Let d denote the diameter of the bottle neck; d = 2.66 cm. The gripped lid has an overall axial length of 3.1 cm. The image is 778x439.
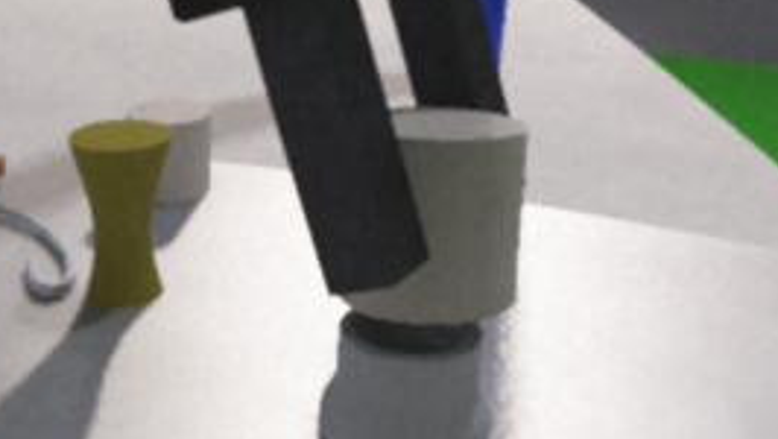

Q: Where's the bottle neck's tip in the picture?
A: (411, 326)

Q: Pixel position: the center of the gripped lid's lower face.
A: (426, 294)

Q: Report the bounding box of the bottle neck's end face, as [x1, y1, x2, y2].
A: [341, 295, 480, 359]

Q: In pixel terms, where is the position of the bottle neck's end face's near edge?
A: (408, 358)

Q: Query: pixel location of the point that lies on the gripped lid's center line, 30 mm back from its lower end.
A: (434, 129)

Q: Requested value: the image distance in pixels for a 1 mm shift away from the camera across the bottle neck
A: 2.5

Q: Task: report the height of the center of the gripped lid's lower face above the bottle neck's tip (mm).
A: 6.4 mm

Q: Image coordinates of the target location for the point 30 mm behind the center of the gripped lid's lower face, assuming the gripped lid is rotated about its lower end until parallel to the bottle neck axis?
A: (441, 135)

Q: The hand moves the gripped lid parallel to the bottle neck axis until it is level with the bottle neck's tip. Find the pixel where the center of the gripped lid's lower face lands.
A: (423, 326)

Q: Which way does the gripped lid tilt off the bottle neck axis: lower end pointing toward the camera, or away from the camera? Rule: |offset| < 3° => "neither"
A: toward

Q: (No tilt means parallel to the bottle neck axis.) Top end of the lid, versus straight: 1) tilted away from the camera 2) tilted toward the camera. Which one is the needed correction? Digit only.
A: 2

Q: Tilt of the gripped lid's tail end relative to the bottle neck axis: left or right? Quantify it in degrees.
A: left, 3°
